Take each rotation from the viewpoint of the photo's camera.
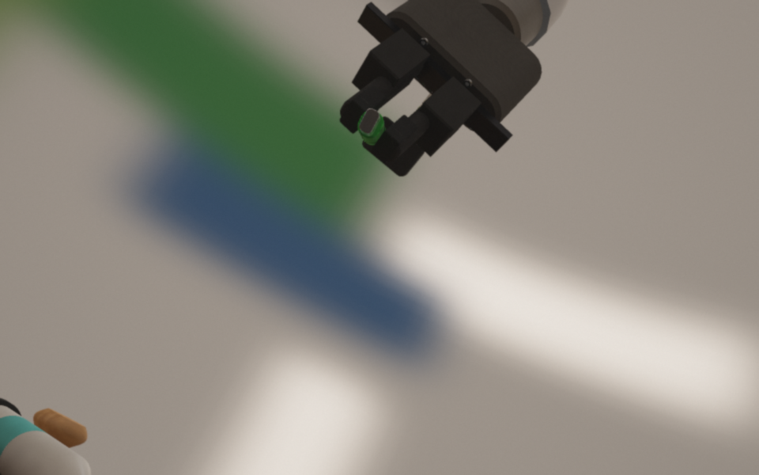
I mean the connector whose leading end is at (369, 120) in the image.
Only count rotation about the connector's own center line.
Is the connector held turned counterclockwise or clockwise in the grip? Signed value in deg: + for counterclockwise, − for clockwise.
15.9
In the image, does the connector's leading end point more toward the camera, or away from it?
Toward
